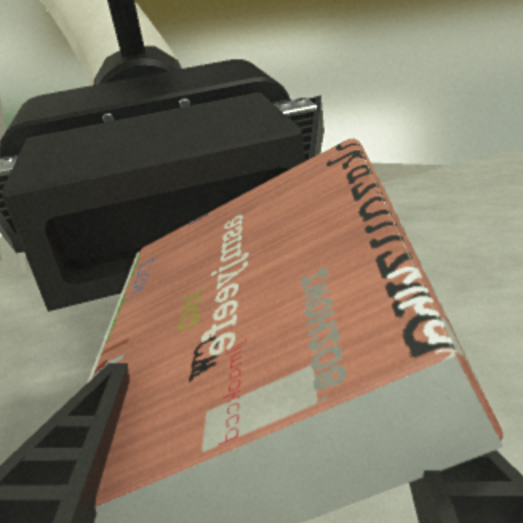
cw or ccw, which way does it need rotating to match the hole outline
cw
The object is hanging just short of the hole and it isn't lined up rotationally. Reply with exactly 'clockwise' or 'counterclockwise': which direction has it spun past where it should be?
counterclockwise
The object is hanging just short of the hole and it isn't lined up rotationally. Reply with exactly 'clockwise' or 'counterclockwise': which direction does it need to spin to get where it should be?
clockwise
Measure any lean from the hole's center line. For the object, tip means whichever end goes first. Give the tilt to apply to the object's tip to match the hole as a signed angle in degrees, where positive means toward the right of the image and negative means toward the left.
-13.3°
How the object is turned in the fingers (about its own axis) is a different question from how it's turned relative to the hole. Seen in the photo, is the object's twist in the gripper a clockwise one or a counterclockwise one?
It's a counterclockwise twist.
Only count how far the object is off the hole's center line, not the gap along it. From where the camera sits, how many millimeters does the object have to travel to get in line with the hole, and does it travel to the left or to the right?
24.3 mm, to the left
